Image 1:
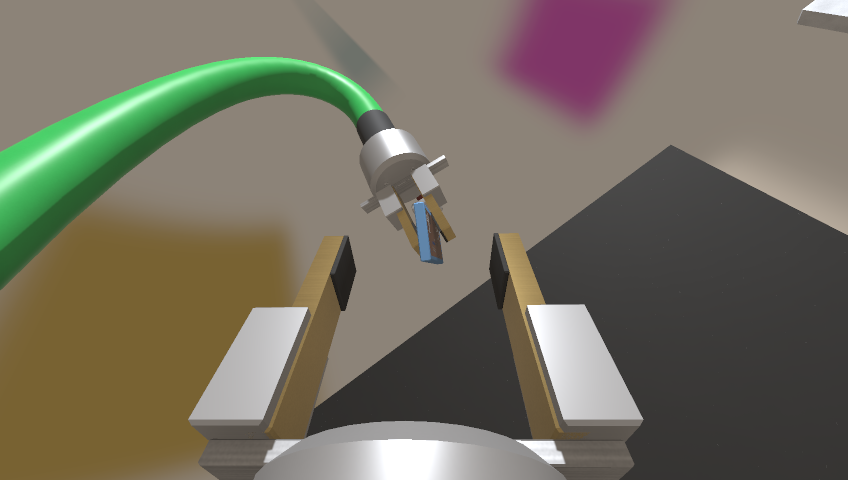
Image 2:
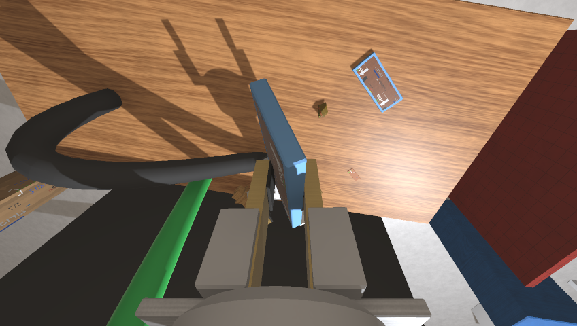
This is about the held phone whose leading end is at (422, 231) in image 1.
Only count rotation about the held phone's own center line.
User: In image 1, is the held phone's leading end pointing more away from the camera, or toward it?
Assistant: toward
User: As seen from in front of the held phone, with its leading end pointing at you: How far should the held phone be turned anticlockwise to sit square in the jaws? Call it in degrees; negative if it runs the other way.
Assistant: +22
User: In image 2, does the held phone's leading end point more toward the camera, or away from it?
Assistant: away
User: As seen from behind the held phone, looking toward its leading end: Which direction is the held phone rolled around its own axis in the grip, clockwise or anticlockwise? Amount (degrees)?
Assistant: 22° anticlockwise
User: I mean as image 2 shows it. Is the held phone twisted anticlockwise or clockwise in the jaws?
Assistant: anticlockwise
